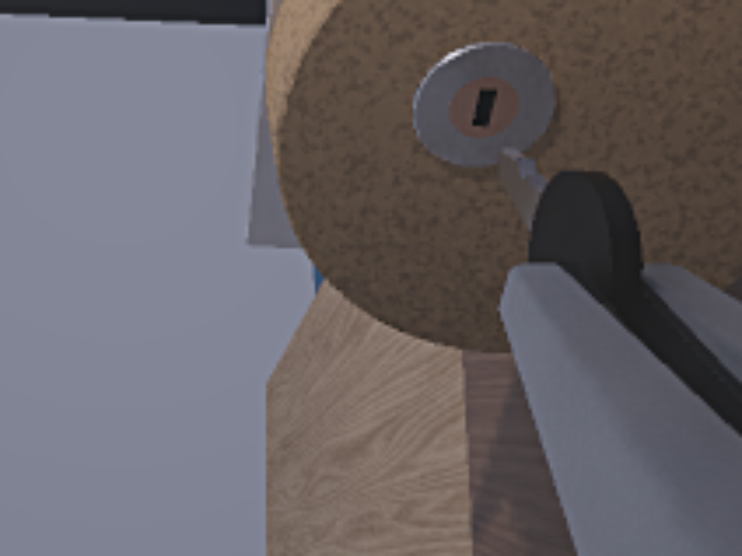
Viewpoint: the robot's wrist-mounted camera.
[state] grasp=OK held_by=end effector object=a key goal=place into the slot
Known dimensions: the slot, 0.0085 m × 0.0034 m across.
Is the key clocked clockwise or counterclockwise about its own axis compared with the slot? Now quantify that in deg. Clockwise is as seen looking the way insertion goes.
counterclockwise, 1°

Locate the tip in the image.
(507, 154)

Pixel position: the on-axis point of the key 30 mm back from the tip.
(565, 243)

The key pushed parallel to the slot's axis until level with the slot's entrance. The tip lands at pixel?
(476, 112)

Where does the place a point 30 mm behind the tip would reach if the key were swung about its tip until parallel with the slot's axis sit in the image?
(573, 244)

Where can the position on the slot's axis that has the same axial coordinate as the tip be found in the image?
(515, 149)
